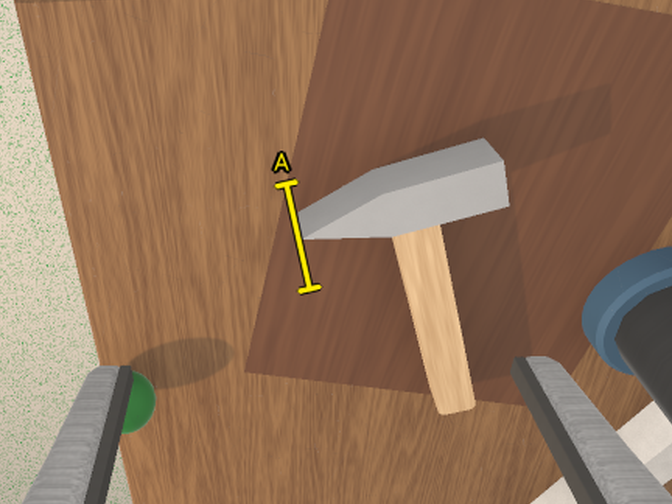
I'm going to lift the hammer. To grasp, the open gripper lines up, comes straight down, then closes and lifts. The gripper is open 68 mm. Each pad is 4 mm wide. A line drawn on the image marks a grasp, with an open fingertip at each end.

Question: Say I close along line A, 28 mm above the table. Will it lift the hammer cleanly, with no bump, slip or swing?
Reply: No
